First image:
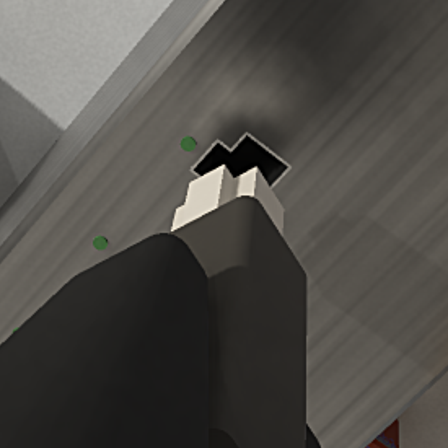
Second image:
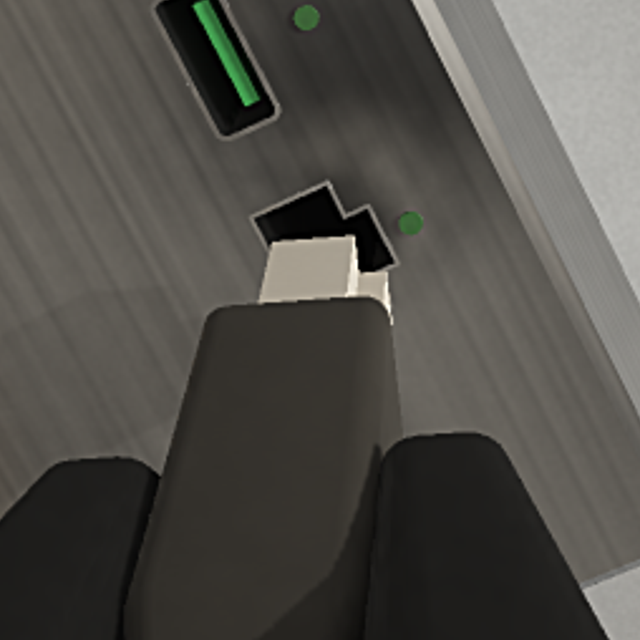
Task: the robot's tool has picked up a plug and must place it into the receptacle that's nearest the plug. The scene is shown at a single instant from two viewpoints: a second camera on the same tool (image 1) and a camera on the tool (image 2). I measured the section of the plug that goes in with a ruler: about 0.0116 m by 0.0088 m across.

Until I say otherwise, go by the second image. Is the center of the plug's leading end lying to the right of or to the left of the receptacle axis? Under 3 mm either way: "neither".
neither

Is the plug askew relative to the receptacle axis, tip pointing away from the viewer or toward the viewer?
Toward

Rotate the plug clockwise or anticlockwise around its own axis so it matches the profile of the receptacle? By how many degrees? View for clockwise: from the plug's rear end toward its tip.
21° anticlockwise

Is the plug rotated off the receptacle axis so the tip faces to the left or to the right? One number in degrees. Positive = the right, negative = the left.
-2

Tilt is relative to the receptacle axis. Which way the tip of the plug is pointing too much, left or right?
It points too much to the left.
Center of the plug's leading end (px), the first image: (230, 208)
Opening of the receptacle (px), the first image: (239, 181)
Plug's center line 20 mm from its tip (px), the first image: (218, 289)
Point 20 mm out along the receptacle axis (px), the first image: (219, 261)
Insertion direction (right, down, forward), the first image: [0.09, -0.35, 0.93]
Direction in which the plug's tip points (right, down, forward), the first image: [0.03, -0.31, 0.95]
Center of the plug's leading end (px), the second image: (321, 303)
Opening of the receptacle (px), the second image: (321, 262)
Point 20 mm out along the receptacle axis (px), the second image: (297, 359)
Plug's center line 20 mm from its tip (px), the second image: (301, 431)
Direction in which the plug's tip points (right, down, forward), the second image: [0.03, -0.31, 0.95]
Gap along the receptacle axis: 8.5 mm
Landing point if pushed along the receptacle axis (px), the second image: (330, 264)
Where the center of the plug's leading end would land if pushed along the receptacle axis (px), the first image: (238, 176)
